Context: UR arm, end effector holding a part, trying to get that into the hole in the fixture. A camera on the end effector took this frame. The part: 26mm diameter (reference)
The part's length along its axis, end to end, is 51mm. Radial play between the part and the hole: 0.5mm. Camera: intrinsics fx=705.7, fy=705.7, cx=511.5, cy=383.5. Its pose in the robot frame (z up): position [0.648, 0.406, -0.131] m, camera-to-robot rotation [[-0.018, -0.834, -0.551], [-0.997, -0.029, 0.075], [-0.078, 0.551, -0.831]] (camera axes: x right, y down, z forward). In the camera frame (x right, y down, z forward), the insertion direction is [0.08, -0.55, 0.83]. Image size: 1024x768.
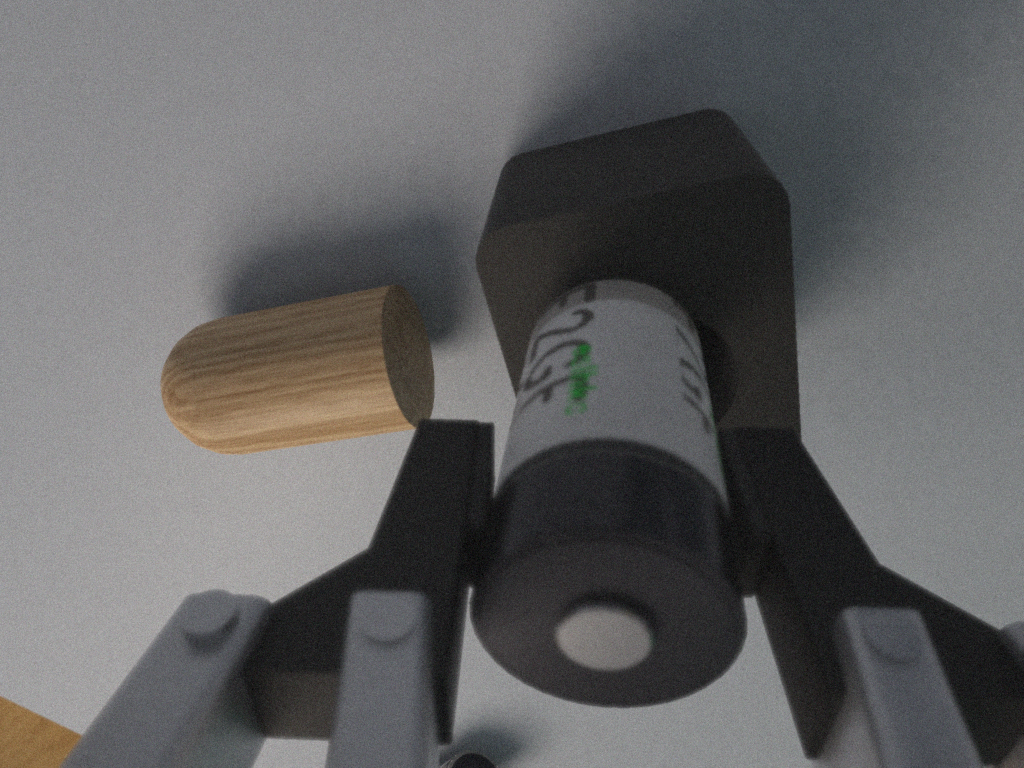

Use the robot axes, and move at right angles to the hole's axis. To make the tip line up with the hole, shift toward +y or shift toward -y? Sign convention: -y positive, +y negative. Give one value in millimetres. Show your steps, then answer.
Move to the right ≈ 5.8 mm, along [0.18, -0.98, 0.00]
Move away from the viewer ≈ 9.7 mm, along [-0.98, -0.18, 0.00]
y: 5.8 × -0.98 + 9.7 × -0.18 = -7.4 mm
Answer: +7.4

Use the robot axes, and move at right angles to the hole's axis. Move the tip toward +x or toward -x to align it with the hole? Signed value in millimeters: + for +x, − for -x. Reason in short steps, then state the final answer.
Move to the right ≈ 5.8 mm, along [0.18, -0.98, 0.00]
Move away from the viewer ≈ 9.7 mm, along [-0.98, -0.18, 0.00]
x: 5.8 × 0.18 + 9.7 × -0.98 = -8.5 mm
Answer: -8.5

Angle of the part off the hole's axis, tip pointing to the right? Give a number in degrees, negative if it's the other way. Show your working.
Tip at (613, 356)
50 mm back along its center line: (604, 629)
If it were straight, that would be at (635, 632)
The difference has a component of 30.4 px to the left
At about 10.68 px/mm, that's 30.4 / 10.68 = 2.8 mm
Its tail end leans asin(2.8 / 50) = 3° that way, so its tip points to the right
Answer: +3

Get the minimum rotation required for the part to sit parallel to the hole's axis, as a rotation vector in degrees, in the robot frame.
[3, 0, 0]

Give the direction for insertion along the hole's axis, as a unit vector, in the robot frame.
[0.00, 0.00, -1.00]

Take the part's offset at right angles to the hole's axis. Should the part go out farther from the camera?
Yes

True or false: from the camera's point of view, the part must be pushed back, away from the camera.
True

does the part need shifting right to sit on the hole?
yes

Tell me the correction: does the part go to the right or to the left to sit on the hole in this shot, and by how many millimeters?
To the right, 5.8 millimeters
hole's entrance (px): (654, 385)
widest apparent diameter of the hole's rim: 167 px
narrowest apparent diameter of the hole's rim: 136 px
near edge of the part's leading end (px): (602, 279)
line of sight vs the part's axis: 31°
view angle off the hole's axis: 34°
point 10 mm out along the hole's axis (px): (659, 421)
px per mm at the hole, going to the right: 6.2
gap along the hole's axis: 5.1 mm
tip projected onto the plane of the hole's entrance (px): (612, 339)
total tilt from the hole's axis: 3°
